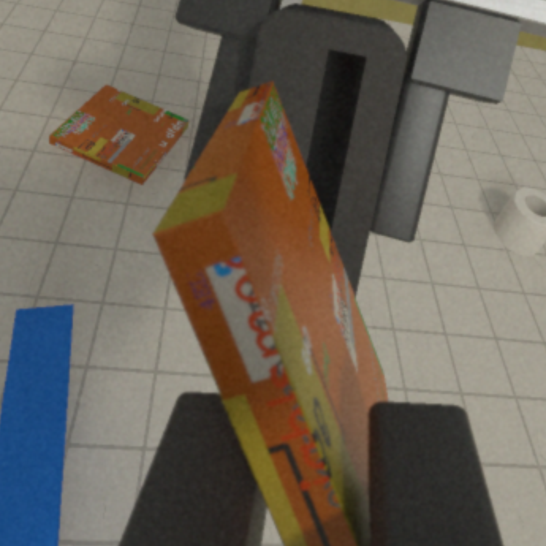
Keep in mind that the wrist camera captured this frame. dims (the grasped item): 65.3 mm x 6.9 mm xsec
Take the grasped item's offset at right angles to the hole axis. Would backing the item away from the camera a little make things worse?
Yes
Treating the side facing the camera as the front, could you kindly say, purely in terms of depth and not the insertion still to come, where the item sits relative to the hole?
Behind it
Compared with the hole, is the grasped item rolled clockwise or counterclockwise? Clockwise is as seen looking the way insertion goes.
Counterclockwise
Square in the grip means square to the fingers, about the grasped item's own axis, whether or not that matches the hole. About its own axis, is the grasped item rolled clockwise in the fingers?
No
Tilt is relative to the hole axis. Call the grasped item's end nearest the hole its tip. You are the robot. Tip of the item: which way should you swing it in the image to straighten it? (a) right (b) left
a
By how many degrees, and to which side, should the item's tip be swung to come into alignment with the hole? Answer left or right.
3 degrees, right
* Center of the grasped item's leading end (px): [313, 236]
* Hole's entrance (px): [318, 198]
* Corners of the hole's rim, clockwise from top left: [328, 49], [366, 56], [309, 338], [273, 330]
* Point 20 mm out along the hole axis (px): [313, 240]
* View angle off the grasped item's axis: 26°
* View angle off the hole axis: 22°
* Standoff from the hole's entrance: 12.6 mm
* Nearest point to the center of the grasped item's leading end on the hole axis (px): [315, 223]
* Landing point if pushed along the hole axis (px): [316, 210]
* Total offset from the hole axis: 2.8 mm
